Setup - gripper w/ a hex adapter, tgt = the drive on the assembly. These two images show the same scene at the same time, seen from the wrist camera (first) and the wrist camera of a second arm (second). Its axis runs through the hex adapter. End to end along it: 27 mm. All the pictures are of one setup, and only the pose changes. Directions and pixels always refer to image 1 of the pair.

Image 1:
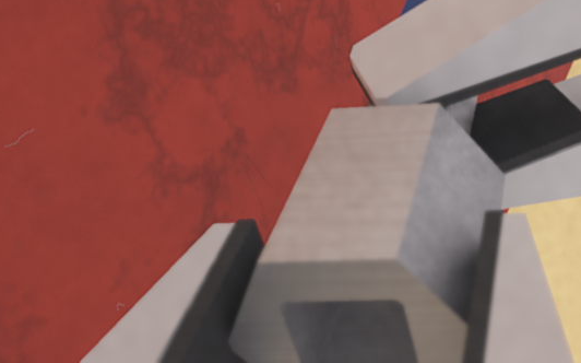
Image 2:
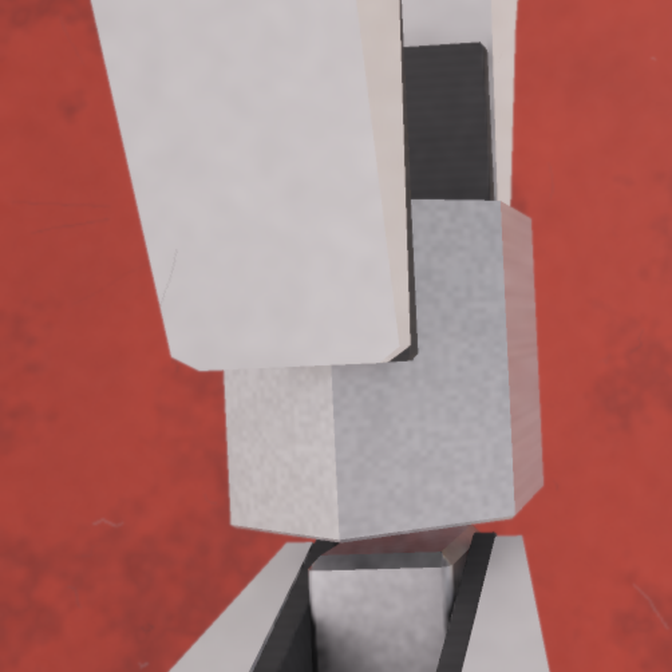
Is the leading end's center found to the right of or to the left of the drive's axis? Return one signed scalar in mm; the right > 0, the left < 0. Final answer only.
0.0
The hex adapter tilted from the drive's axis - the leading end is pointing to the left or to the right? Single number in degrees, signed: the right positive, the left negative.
0
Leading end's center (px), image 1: (402, 178)
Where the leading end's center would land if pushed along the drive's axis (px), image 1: (407, 164)

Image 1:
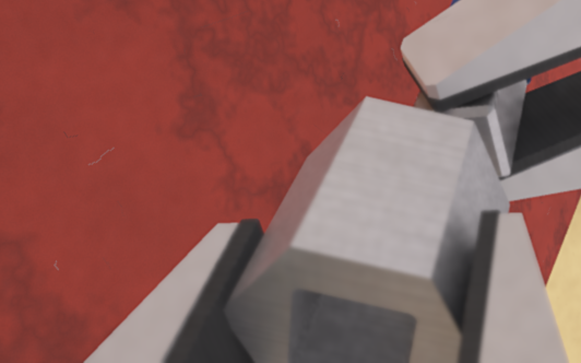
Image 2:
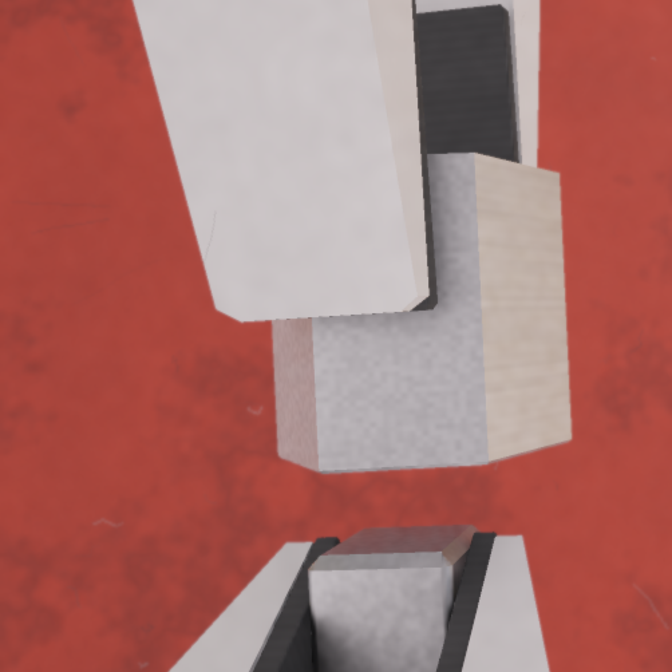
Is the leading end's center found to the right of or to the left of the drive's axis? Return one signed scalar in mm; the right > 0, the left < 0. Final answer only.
-5.4
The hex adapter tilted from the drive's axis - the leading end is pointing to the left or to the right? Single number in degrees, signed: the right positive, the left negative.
0
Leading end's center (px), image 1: (408, 179)
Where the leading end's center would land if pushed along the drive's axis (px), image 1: (420, 146)
